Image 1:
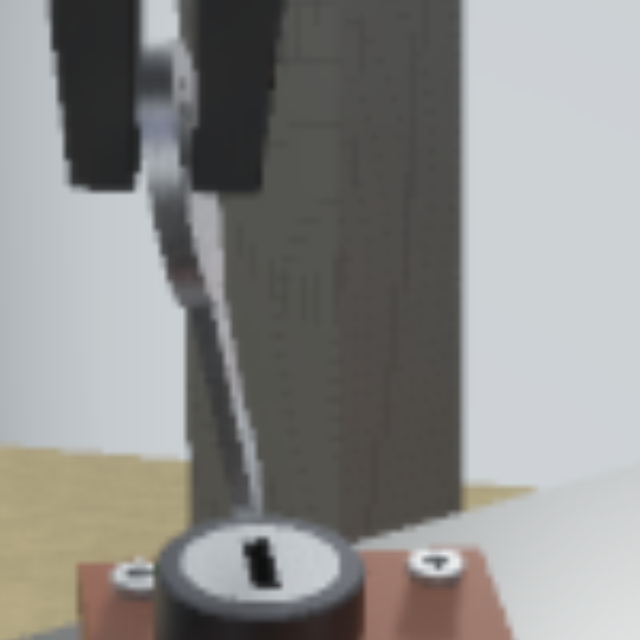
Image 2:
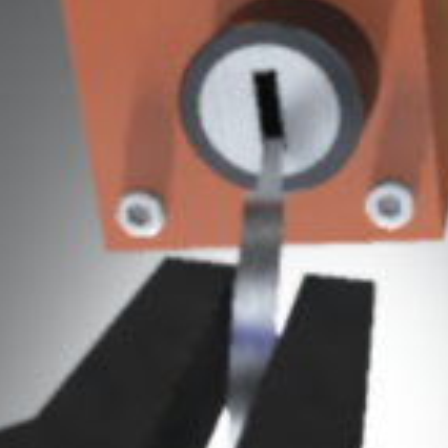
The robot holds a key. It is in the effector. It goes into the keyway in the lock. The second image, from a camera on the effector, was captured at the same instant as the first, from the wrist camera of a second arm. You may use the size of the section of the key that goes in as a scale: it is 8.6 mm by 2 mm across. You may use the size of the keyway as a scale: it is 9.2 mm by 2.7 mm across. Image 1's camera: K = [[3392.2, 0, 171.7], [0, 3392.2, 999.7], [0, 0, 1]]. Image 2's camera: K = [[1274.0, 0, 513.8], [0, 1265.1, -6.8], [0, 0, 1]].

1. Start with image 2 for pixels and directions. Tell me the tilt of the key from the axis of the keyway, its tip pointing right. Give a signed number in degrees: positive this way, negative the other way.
-12

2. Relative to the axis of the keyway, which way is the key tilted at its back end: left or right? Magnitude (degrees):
12° right

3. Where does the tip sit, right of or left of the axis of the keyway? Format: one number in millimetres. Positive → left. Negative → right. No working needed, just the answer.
-0.6

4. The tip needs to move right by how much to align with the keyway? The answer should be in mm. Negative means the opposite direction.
-0.6

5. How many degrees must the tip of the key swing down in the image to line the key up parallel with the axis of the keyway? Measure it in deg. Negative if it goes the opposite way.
-1

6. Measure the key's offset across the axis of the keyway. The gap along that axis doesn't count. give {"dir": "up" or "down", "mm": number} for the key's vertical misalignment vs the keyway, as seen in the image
{"dir": "down", "mm": 5.4}

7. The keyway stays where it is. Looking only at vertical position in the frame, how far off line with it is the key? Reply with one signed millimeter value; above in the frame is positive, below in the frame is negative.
-5.4 mm

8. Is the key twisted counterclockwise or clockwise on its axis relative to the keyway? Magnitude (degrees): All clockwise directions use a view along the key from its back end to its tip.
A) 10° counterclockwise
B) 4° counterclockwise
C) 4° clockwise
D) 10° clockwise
D

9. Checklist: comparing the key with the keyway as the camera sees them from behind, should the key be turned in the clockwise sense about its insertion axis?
No
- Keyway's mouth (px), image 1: [260, 563]
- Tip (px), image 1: [251, 513]
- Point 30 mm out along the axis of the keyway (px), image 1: [269, 258]
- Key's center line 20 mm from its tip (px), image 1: [211, 320]
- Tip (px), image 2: [272, 167]
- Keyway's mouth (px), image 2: [269, 111]
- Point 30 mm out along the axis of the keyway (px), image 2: [179, 246]
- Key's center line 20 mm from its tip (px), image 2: [264, 255]
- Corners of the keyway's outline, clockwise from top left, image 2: [251, 70], [276, 69], [287, 151], [262, 152]
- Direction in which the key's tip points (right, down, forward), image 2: [-0.15, -0.26, 0.96]
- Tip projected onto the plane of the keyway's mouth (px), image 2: [277, 158]
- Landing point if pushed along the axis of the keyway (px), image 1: [251, 535]
